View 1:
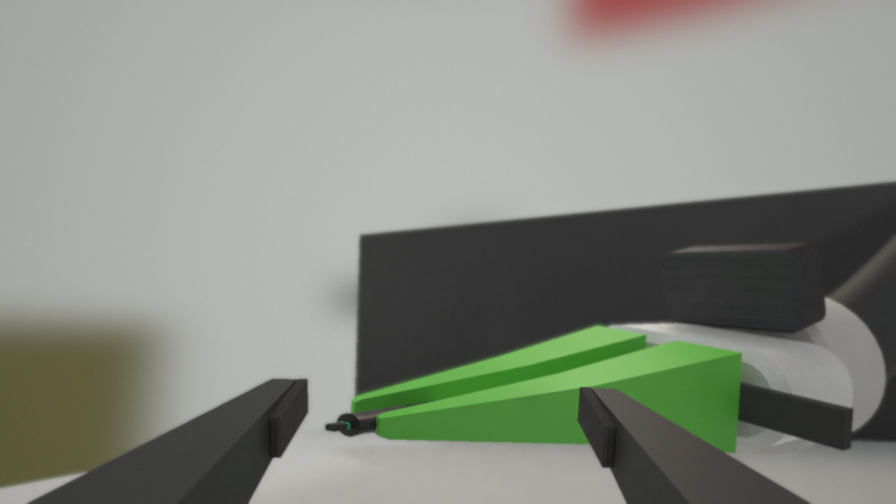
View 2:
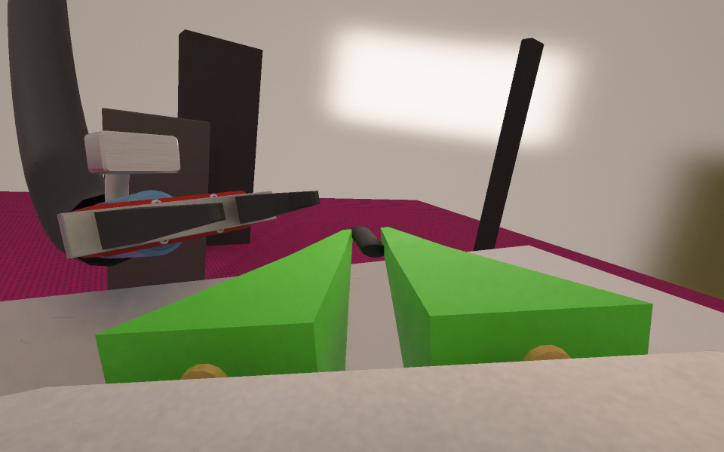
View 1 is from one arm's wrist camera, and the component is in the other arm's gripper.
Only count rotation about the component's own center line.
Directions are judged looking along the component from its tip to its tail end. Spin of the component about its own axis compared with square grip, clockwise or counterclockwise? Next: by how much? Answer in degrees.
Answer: Counterclockwise, 11.1 degrees

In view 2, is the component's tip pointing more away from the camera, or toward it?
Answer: Away
